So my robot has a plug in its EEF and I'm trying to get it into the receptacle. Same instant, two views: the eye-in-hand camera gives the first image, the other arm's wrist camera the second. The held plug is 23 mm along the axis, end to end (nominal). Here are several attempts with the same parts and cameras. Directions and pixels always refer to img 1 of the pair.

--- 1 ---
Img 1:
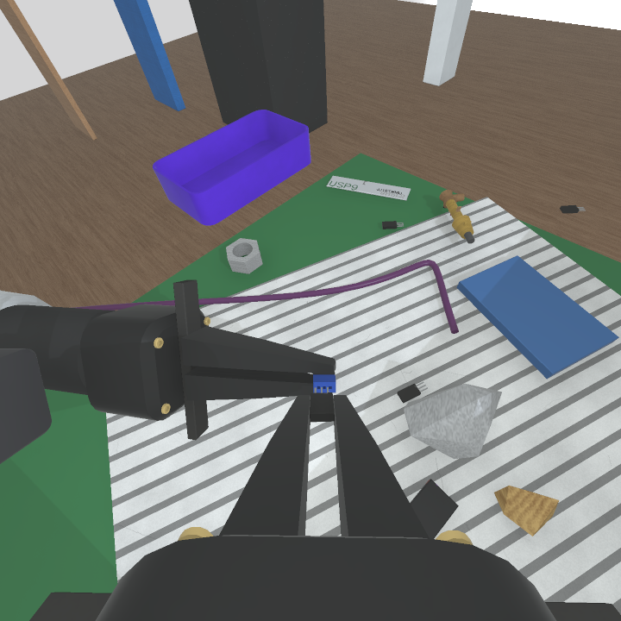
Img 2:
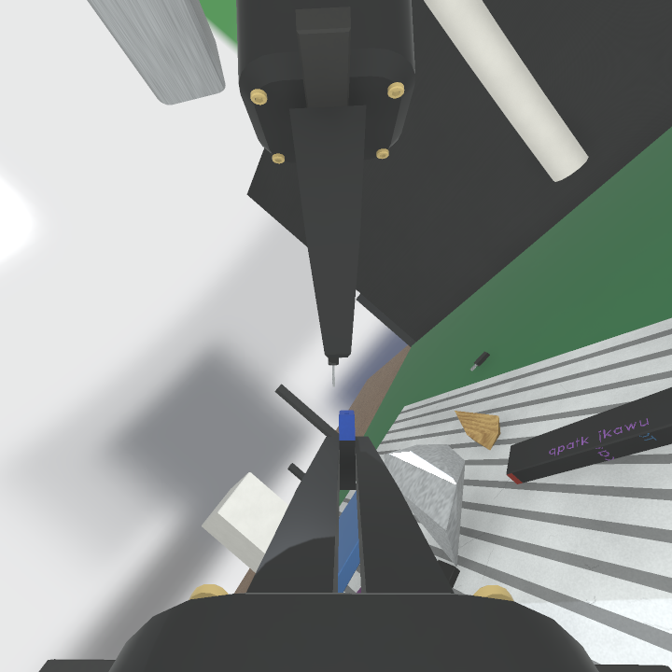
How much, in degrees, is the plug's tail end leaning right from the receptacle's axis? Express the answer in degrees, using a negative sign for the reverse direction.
0.0
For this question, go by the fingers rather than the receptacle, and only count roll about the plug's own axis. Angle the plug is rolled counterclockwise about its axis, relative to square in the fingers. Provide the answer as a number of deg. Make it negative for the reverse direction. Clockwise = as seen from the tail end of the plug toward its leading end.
1.8
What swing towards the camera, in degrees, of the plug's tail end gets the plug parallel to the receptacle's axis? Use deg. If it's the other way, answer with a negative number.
0.0
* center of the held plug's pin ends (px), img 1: (321, 388)
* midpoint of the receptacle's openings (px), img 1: (324, 387)
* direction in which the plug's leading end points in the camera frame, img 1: [0.02, -0.22, 0.98]

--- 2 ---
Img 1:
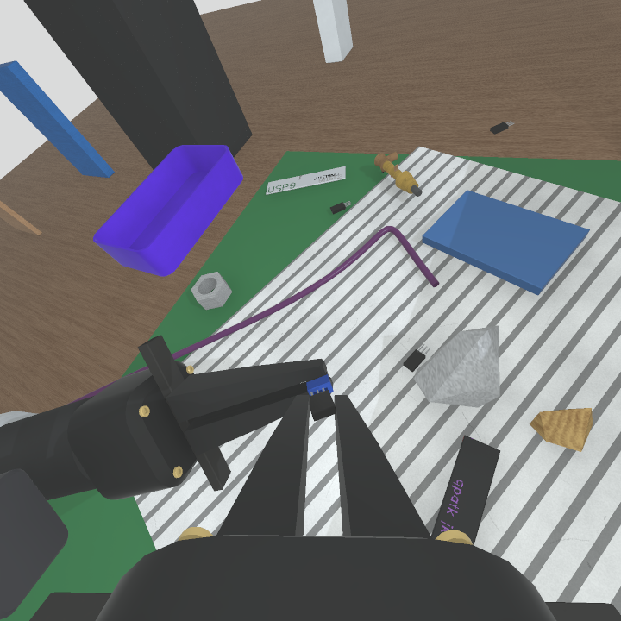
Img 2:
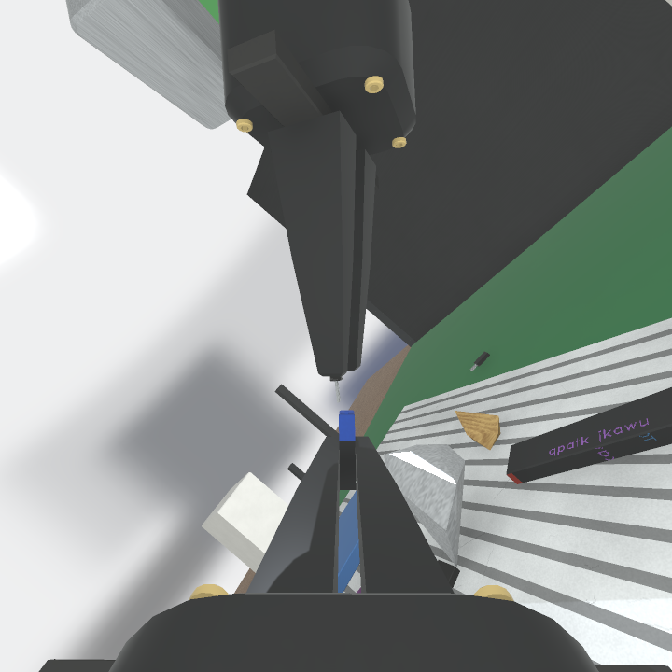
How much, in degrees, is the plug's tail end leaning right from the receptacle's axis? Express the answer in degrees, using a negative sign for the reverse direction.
2.3
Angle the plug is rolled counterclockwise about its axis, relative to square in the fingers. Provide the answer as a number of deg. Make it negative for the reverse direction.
17.7
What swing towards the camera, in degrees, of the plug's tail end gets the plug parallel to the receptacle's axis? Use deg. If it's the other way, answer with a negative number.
-5.7
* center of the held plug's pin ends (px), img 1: (317, 390)
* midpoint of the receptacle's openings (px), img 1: (320, 391)
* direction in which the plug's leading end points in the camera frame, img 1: [-0.09, -0.10, 0.99]

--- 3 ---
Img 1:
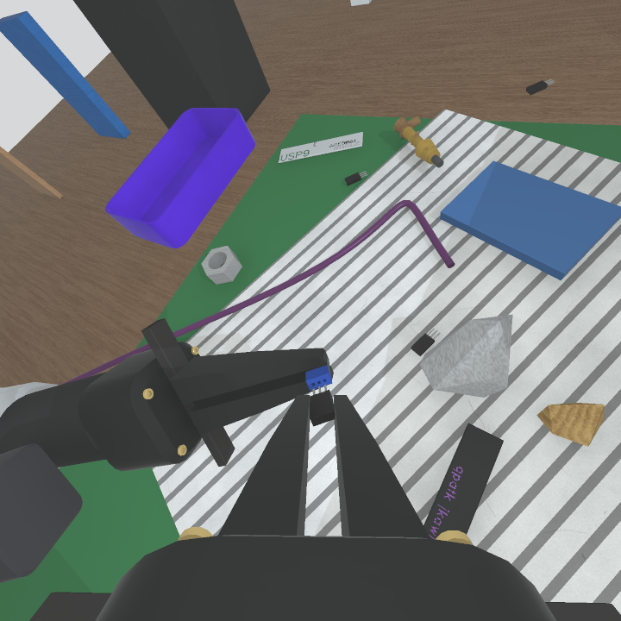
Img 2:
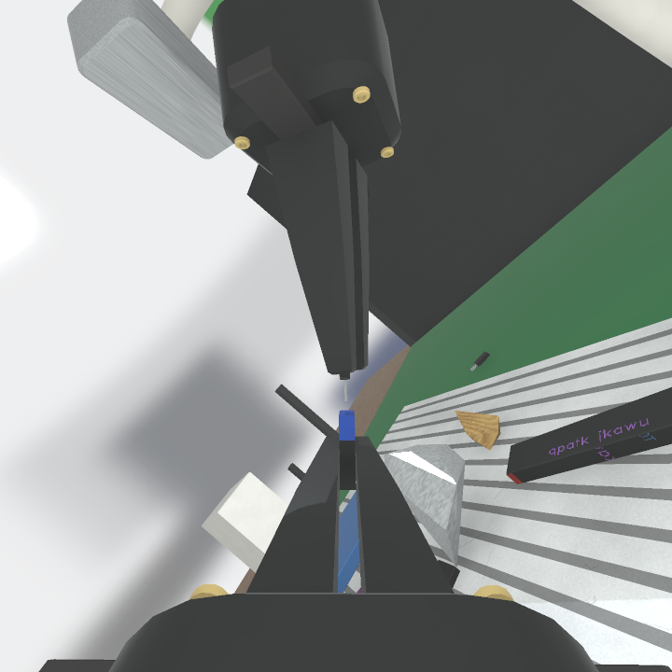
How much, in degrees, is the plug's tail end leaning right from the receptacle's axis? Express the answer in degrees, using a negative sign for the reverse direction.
1.4
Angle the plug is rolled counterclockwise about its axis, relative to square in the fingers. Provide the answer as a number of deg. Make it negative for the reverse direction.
19.2
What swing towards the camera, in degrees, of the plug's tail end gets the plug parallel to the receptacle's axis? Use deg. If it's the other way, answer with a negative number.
-2.6
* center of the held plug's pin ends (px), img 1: (319, 387)
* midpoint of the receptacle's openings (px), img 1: (319, 382)
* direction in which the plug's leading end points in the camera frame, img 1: [-0.03, -0.26, 0.97]

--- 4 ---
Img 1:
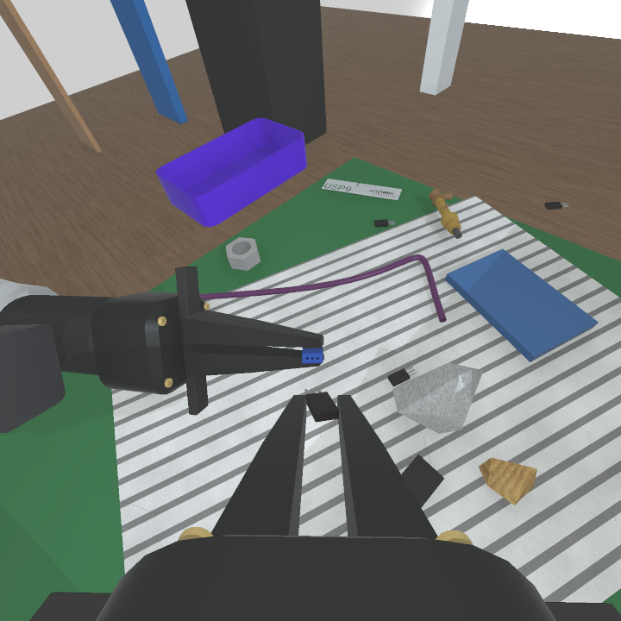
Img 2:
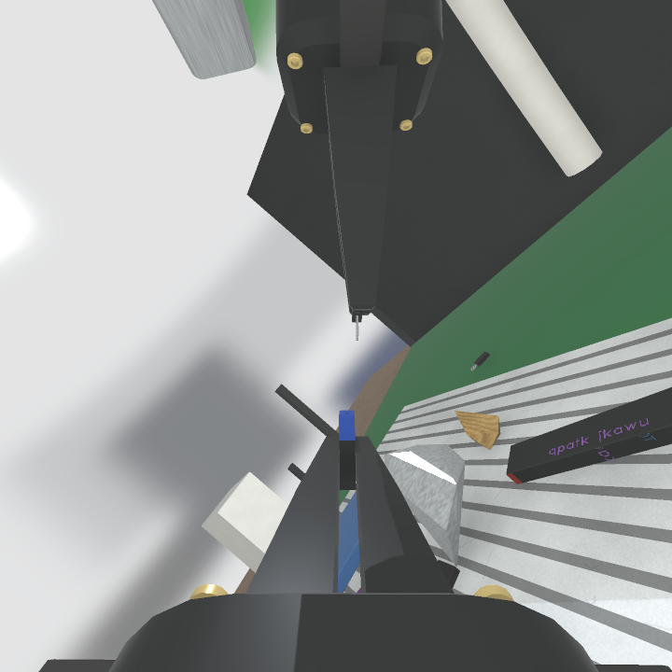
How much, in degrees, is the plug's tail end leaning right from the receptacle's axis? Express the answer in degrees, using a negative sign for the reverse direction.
15.6
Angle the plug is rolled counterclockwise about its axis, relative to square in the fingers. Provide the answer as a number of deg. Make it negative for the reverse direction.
-0.1
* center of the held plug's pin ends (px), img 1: (311, 388)
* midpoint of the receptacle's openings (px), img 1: (312, 358)
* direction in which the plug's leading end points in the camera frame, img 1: [-0.24, -0.19, 0.95]
